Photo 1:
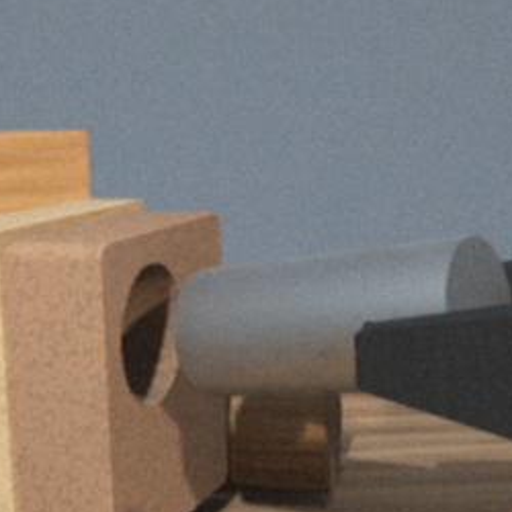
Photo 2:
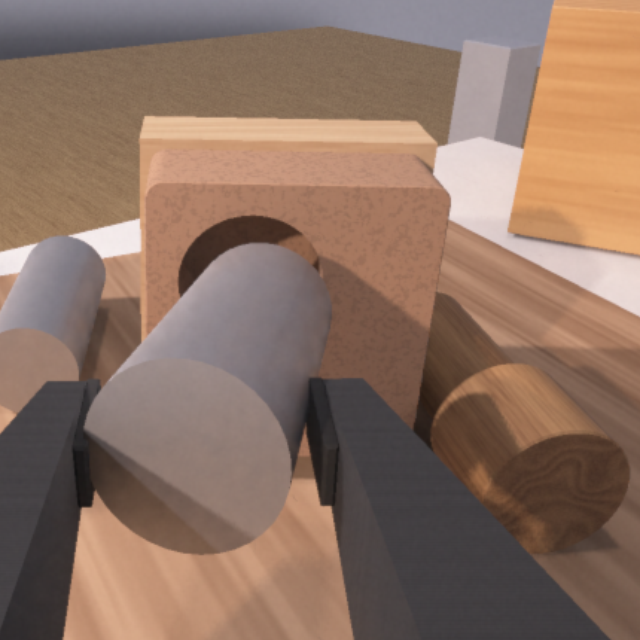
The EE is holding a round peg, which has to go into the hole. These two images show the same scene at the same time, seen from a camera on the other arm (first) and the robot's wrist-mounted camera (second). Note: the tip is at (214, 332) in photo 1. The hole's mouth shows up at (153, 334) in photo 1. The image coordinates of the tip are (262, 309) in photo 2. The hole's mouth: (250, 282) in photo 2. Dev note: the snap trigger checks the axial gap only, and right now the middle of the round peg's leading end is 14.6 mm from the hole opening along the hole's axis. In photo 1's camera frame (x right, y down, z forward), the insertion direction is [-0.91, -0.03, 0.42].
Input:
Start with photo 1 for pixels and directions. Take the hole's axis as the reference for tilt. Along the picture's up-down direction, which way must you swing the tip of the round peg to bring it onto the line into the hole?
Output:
Upward

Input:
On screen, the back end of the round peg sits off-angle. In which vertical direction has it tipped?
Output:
Up

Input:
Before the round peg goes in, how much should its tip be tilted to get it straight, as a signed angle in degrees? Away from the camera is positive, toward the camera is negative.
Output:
-16.2°

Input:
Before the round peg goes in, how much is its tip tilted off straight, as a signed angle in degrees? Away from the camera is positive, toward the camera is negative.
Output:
+16.2°

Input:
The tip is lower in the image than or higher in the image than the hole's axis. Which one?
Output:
Higher

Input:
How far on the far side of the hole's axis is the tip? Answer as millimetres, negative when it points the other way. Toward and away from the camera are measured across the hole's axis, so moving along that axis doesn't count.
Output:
1.4

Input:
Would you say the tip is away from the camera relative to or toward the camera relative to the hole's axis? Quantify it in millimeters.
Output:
Away, 1.4 mm
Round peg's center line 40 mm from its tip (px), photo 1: (370, 320)
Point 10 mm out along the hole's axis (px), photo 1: (193, 336)
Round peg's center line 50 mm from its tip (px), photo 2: (207, 414)
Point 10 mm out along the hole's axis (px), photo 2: (252, 303)
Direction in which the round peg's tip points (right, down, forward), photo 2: [0.26, -0.24, 0.94]
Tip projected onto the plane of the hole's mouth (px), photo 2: (257, 278)
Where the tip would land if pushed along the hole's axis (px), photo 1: (156, 329)

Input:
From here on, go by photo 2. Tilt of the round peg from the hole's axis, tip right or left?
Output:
Right

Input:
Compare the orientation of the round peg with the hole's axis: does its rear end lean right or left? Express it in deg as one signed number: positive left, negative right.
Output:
12.4
